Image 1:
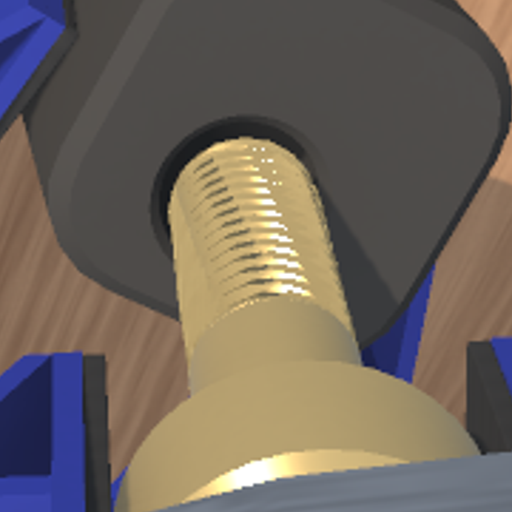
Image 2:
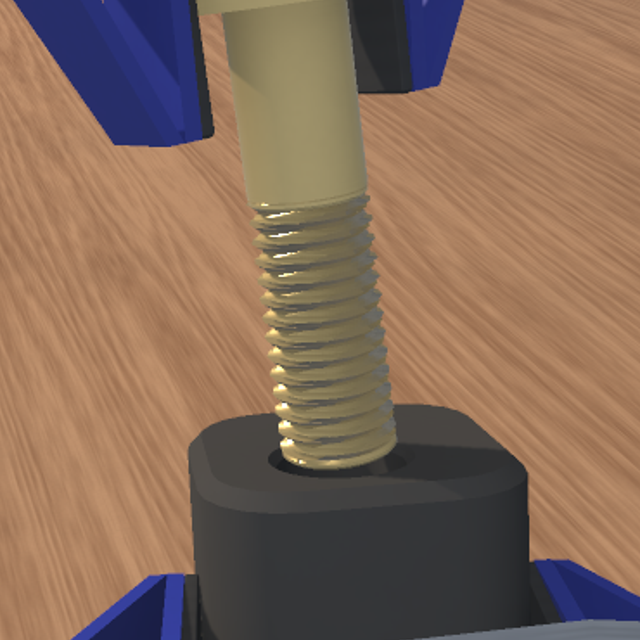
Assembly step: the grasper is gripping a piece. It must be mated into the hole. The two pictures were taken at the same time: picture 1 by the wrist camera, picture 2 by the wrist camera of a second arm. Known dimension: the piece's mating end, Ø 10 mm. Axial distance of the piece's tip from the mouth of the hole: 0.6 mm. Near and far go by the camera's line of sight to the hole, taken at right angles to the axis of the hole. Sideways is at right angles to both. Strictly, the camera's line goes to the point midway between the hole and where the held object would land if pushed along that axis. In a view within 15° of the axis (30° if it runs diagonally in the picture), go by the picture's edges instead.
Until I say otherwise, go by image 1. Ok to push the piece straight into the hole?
Not yet. Swing the piece's rear end 7° right, pivoting on its tip. Then push it straight in.
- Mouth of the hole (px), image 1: [241, 202]
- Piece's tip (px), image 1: [243, 204]
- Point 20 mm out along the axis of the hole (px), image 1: [311, 346]
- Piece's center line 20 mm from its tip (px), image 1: [272, 358]
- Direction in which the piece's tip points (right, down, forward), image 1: [-0.01, -0.28, 0.96]
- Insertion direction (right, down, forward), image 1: [-0.13, -0.26, 0.96]
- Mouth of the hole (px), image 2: [341, 456]
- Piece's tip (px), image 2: [339, 448]
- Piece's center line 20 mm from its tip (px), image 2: [310, 215]
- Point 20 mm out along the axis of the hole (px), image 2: [331, 218]
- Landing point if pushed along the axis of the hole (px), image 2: [340, 455]
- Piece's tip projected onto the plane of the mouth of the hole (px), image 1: [241, 200]
